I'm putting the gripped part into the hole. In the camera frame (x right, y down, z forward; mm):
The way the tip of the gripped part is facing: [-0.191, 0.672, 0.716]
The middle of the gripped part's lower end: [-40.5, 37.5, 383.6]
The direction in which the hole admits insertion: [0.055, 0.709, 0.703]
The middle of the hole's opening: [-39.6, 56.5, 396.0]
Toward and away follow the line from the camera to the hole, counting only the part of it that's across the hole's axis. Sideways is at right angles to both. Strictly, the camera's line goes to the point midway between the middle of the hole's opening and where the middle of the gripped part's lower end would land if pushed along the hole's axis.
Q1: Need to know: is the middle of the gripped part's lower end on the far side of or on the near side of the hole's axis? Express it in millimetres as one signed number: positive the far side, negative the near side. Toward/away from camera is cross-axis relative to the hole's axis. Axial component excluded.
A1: 4.3

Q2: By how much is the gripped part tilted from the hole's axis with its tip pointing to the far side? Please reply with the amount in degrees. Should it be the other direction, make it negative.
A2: 5

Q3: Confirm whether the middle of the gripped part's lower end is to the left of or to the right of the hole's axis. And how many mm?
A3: right, 1.4 mm

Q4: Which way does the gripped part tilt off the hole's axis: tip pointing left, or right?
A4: left
